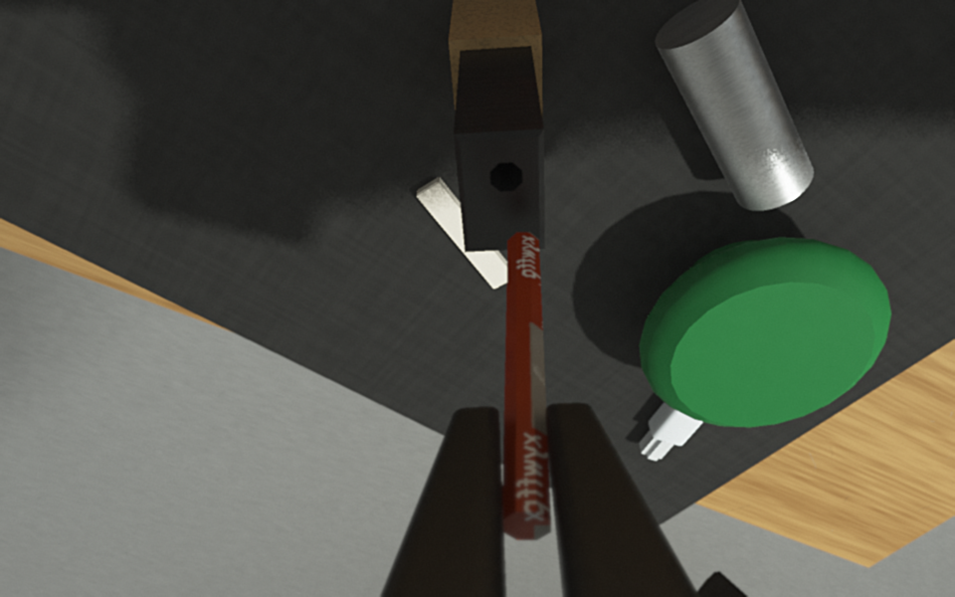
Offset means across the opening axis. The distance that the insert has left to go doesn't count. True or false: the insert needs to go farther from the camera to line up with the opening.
False

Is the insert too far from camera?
Yes

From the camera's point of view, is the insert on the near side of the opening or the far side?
The far side.

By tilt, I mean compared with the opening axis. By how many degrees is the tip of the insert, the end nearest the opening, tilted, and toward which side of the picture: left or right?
2° to the right

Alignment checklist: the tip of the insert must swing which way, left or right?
left

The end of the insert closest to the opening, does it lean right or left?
It leans right.

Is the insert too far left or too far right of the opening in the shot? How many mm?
Right, 2.9 mm

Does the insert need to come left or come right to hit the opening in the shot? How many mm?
Left, 2.9 mm
